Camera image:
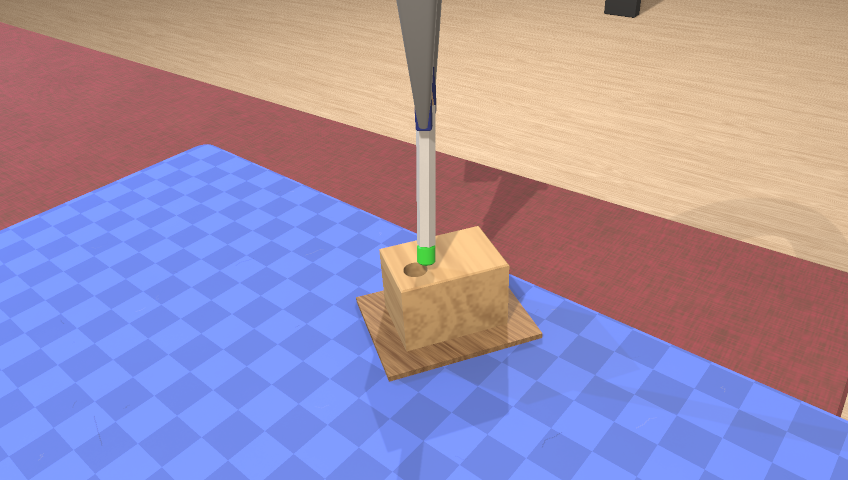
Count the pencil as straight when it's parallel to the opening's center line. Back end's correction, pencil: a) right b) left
b
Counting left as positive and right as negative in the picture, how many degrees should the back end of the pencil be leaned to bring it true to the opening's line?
3°
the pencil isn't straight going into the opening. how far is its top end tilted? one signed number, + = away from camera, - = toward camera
+16°
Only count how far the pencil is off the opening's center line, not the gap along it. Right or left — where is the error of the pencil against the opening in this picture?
Right
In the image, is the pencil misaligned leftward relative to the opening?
No
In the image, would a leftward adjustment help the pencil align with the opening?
Yes
